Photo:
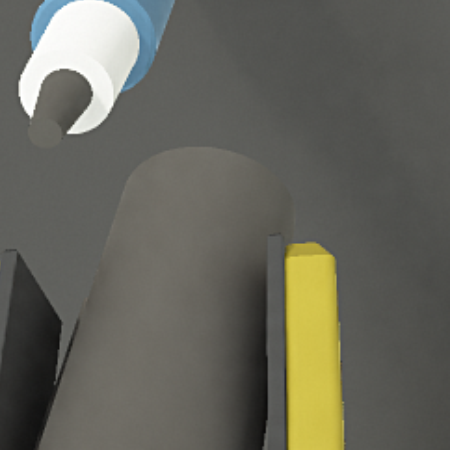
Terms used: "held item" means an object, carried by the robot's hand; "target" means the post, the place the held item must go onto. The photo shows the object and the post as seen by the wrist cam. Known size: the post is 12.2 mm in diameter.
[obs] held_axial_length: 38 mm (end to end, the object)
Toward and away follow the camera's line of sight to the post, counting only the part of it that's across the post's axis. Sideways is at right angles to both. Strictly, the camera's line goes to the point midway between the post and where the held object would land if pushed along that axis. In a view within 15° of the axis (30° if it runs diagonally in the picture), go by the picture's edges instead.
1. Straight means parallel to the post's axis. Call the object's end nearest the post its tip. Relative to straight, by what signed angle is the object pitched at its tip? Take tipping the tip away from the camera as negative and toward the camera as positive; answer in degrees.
+17°
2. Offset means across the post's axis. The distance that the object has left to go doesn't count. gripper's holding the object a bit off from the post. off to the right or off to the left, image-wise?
to the right
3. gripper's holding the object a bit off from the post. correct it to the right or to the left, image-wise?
to the left
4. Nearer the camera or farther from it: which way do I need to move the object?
Farther from it.
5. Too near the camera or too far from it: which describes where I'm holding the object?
Too near the camera.
